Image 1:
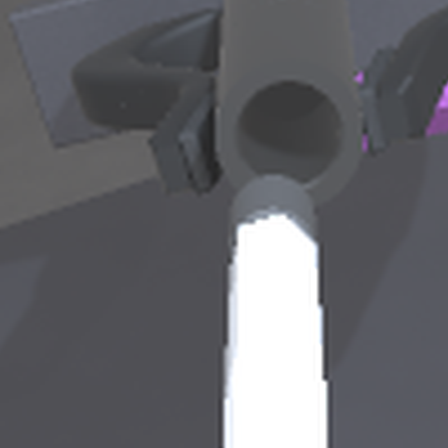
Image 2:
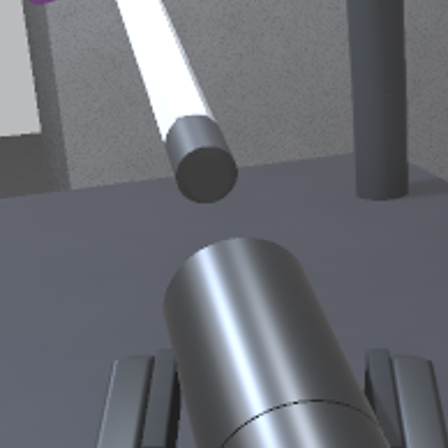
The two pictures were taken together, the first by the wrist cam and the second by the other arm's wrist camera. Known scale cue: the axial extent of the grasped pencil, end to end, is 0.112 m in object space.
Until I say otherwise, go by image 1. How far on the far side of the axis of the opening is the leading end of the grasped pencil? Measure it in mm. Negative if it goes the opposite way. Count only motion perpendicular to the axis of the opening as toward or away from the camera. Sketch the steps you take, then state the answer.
Image 1: leading end at [272, 213], opening at [289, 137]
Image 2: leading end at [208, 179], opening at [238, 304]
Let g be the gap along the axis, d the offset away from image 1's camera, and s the offset to the right in image 1
s ≈ -1.6 mm
In image 1 it looks 6.1 mm out along the axis: 0.27 g + 0.96 d + 0.01 s = 6.1
In image 2 it looks 14.4 mm out along the axis: 0.56 g - 0.83 d + 0.01 s = 14.4
Solving: g = 24.8 mm, d = -0.6 mm
Answer: -0.6
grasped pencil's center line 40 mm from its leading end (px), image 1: [273, 396]
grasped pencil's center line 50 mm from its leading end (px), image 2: [152, 35]
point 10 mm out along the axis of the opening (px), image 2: [219, 252]
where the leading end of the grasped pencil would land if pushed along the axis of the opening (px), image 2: [252, 293]
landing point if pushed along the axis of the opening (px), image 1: [271, 131]
